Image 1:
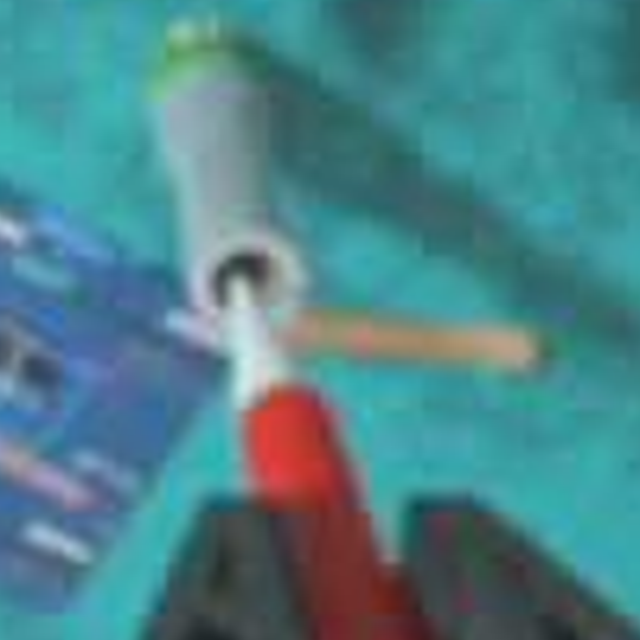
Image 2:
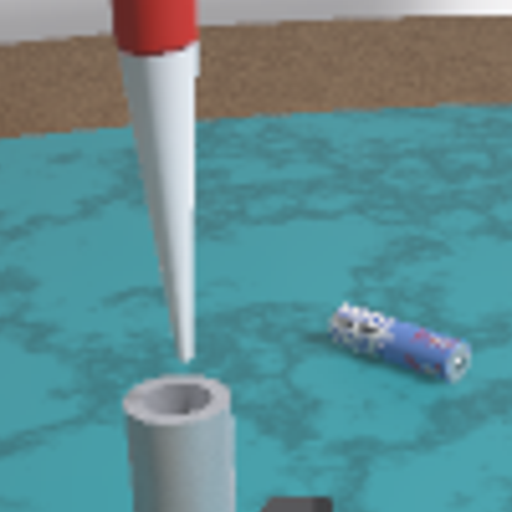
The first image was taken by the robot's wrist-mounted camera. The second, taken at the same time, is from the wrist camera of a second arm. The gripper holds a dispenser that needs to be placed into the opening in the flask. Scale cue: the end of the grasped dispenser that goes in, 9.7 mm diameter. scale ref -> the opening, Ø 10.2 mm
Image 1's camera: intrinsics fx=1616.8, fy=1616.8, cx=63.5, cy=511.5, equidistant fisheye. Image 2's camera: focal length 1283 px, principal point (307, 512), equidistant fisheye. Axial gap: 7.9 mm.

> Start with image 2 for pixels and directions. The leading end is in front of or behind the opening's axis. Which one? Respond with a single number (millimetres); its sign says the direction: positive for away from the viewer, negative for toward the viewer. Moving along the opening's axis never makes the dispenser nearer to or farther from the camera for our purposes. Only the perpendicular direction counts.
-3.2

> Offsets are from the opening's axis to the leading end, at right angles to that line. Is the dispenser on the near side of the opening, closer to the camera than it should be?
Yes

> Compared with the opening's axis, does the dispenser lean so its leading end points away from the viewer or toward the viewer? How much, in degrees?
4.9° away

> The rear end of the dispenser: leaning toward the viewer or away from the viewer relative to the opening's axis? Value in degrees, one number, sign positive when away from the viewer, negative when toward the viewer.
-4.9

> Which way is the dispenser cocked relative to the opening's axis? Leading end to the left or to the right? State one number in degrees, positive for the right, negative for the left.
1.4
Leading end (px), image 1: (240, 286)
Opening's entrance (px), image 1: (247, 284)
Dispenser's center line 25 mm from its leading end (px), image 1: (262, 355)
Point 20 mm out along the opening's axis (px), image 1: (260, 348)
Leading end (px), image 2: (184, 357)
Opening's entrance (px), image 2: (176, 398)
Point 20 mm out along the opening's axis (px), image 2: (168, 269)
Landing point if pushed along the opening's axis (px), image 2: (187, 408)
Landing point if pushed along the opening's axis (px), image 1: (236, 263)
